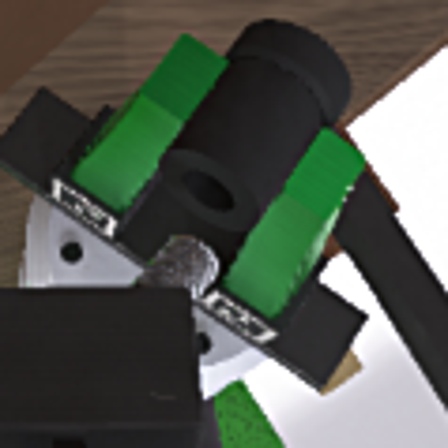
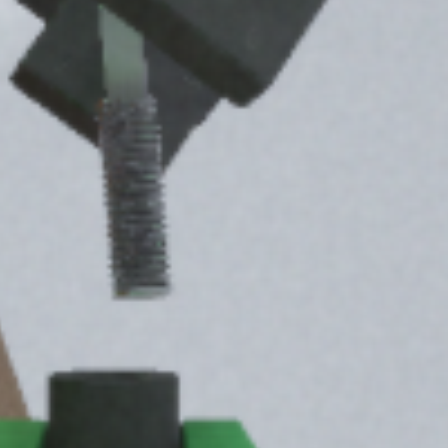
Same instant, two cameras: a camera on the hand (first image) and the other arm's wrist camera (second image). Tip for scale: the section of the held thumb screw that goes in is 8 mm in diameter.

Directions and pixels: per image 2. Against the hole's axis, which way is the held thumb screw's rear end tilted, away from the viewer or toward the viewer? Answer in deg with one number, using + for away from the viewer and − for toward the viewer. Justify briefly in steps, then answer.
If it were straight, the held thumb screw would be seen about 88° from end-on
It's seen about 97° from end-on
Its rear end leans 97 - 88 = 9° away from the viewer, so its tip points toward the viewer
=> +9

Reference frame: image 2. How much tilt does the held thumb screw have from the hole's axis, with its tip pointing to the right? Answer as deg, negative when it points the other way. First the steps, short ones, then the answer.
Tip at (142, 296)
30 mm back along its center line: (123, 64)
If it were straight, that would be at (142, 54)
The difference has a component of 18.9 px to the left
At about 7.96 px/mm, that's 18.9 / 7.96 = 2.4 mm
Its rear end leans asin(2.4 / 30) = 5° that way, so its tip points to the right
=> +5

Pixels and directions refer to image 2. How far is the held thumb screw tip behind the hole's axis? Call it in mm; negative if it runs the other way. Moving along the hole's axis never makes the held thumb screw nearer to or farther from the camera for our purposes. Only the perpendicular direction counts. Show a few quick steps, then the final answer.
Image 2: tip at (142, 296), hole at (113, 375)
Image 1: tip at (194, 256), hole at (208, 191)
Let g be the gap along the axis, d the offset away from image 2's camera, and s the offset to the right in image 2
s ≈ 3.6 mm
In image 2 it looks 9.8 mm out along the axis: 0.99 g + 0.1 d = 9.8
In image 1 it looks 8.1 mm out along the axis: 0.88 g - 0.47 d - 0.01 s = 8.1
Solving: g = 9.8 mm, d = 1.0 mm
=> +1.0
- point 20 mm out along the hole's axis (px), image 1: (128, 301)
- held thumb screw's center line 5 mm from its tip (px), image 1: (174, 280)
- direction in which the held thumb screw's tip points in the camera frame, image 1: [0.61, -0.56, 0.56]
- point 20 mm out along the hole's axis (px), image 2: (113, 214)
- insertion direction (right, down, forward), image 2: [0.00, 1.00, 0.05]
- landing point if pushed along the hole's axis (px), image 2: (142, 374)
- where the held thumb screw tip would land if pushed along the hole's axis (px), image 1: (231, 203)
